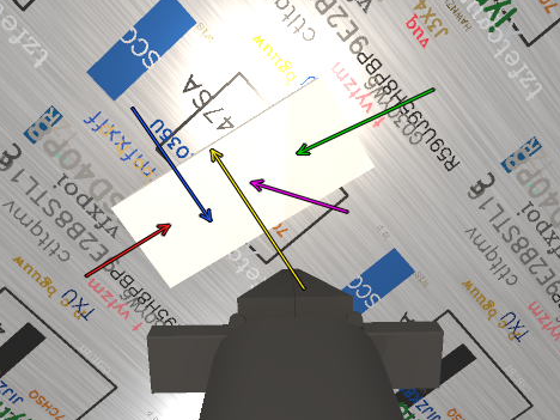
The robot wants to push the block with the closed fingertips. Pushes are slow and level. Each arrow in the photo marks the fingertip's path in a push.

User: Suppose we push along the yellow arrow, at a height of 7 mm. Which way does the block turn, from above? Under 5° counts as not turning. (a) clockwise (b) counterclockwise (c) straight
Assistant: a
